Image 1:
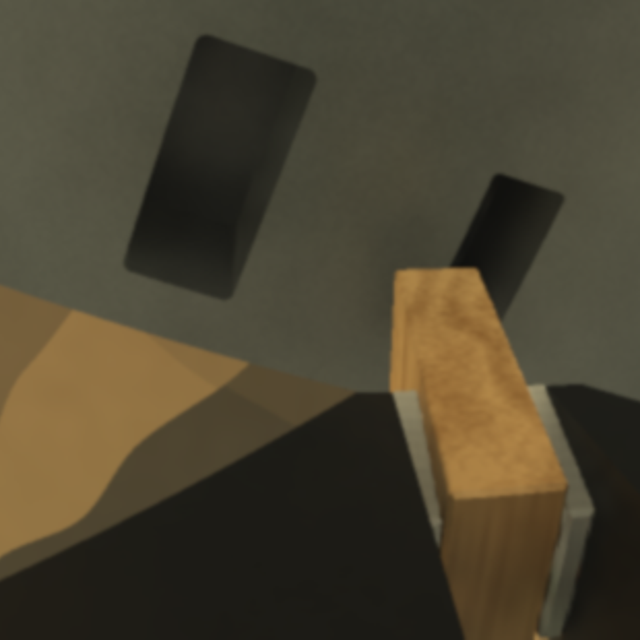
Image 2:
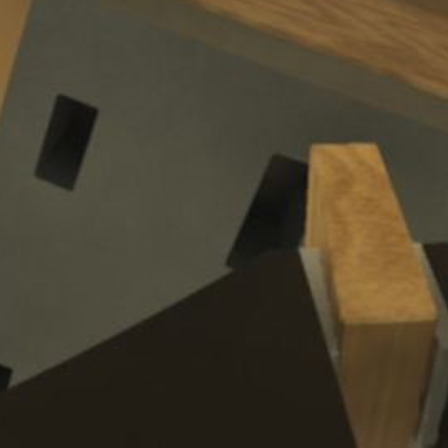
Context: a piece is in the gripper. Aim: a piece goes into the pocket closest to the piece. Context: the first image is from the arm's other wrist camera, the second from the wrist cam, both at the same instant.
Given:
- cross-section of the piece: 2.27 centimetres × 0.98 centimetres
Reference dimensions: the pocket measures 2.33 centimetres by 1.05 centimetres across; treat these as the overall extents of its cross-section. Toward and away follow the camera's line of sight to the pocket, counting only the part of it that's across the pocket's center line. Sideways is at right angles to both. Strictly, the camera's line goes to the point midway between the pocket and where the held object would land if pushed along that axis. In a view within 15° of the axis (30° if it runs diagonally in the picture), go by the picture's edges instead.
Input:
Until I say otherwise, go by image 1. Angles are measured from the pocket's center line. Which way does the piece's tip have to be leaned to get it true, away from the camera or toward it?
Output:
Toward
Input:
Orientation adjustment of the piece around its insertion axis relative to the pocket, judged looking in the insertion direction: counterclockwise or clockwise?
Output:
clockwise
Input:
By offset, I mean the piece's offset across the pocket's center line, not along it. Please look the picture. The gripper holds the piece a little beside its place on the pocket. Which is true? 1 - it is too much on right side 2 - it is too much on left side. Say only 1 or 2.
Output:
2
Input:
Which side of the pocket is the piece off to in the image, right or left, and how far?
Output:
Left, 11.1 mm
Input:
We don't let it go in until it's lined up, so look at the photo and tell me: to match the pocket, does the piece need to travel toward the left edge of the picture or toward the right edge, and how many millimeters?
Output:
Toward the right edge, 11.1 mm
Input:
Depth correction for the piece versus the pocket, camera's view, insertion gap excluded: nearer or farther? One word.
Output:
nearer
